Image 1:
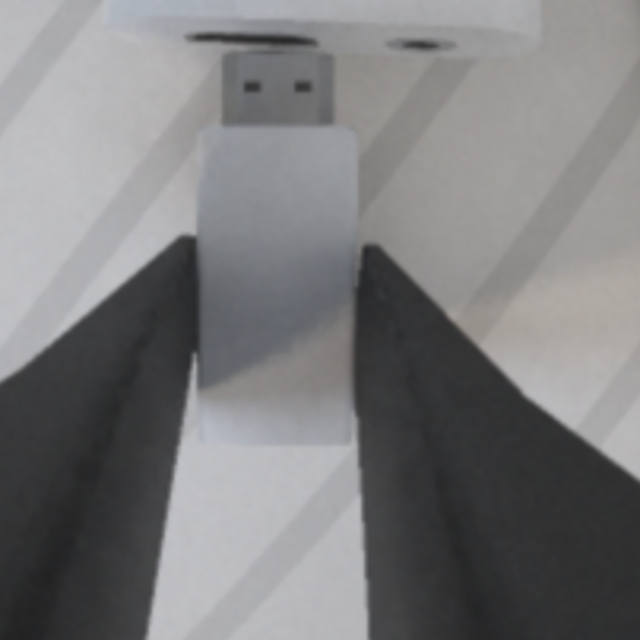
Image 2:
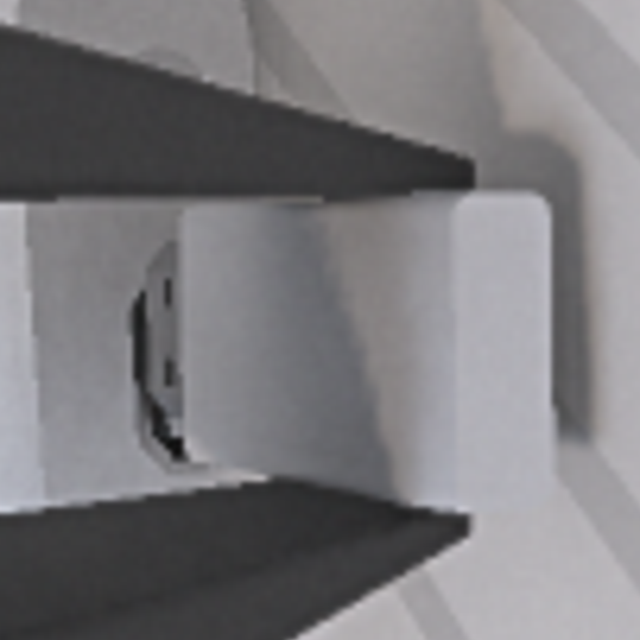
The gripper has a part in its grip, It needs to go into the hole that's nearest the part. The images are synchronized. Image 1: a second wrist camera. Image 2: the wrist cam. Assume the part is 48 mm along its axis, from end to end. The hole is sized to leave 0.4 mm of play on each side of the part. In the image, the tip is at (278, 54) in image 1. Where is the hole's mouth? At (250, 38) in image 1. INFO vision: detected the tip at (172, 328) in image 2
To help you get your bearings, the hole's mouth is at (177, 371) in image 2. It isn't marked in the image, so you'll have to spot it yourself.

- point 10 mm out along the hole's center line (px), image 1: (246, 117)
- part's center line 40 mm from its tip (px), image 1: (275, 376)
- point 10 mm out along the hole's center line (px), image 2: (227, 382)
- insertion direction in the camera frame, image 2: [-0.52, -0.06, 0.85]
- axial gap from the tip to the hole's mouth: 2 mm
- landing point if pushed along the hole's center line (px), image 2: (162, 326)
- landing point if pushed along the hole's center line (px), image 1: (279, 38)
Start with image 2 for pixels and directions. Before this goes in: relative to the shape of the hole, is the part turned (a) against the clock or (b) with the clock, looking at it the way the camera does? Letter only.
b
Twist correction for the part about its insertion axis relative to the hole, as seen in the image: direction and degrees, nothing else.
counterclockwise 4°
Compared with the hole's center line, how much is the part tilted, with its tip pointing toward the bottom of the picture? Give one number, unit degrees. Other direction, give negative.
3
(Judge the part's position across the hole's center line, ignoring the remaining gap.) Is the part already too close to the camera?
Yes
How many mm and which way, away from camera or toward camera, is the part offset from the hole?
2 mm toward the camera.
